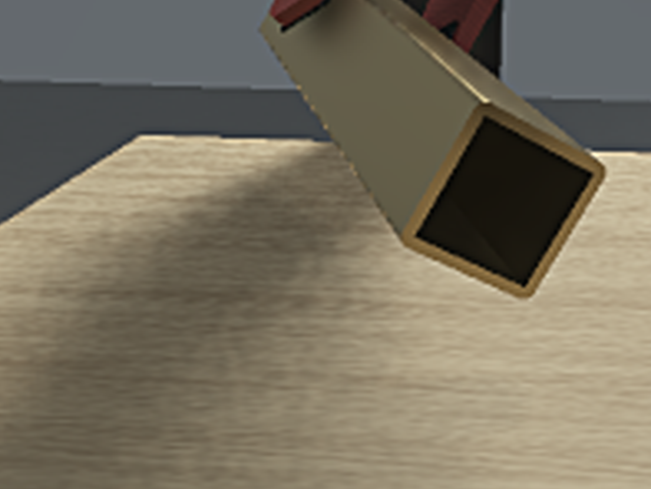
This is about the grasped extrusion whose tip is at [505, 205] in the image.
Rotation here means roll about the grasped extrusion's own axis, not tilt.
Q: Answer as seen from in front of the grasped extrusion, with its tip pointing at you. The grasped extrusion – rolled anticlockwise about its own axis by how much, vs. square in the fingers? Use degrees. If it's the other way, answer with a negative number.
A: 12
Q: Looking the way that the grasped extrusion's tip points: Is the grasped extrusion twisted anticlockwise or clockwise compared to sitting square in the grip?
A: Clockwise
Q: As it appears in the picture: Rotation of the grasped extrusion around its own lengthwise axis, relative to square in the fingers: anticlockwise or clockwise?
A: Anticlockwise
